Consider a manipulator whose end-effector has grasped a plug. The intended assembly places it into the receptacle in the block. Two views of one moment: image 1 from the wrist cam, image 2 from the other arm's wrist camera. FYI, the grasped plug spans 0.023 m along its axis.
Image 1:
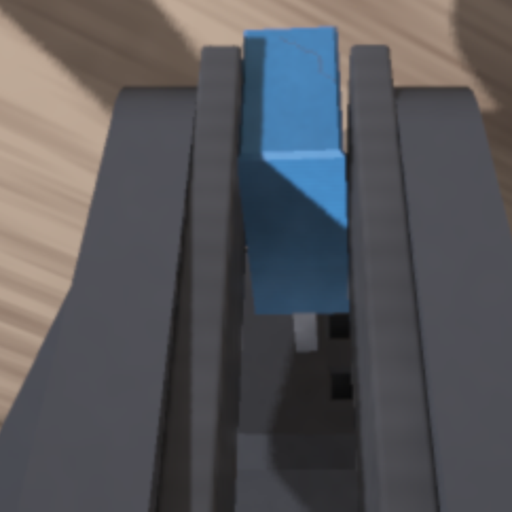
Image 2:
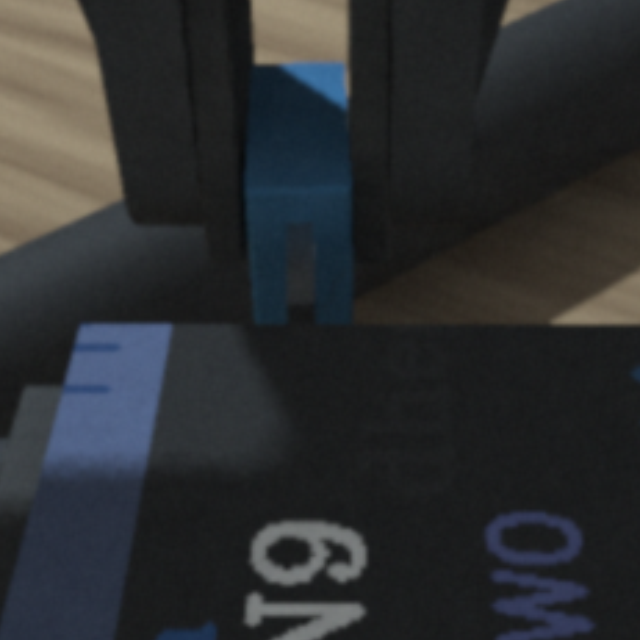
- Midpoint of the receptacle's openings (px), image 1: (343, 353)
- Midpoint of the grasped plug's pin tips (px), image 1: (306, 310)
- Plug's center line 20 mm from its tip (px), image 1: (292, 119)
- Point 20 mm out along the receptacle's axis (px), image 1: (352, 180)
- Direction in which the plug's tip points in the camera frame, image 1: [0.06, 0.78, 0.62]
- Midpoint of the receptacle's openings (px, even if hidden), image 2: (354, 426)
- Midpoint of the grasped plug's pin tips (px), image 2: (302, 351)
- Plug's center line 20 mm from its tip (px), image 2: (300, 156)
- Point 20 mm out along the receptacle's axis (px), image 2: (358, 206)
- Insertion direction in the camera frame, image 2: [-0.01, 0.62, -0.79]
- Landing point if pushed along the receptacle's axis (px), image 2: (297, 424)
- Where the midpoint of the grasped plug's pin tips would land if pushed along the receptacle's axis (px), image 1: (306, 354)
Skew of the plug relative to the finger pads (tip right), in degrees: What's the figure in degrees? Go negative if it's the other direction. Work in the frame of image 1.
2.8
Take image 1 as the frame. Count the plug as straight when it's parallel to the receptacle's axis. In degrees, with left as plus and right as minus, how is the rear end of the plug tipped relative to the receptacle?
+2.8°
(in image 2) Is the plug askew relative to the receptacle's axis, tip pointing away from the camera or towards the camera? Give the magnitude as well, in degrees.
Towards, 0.4 degrees
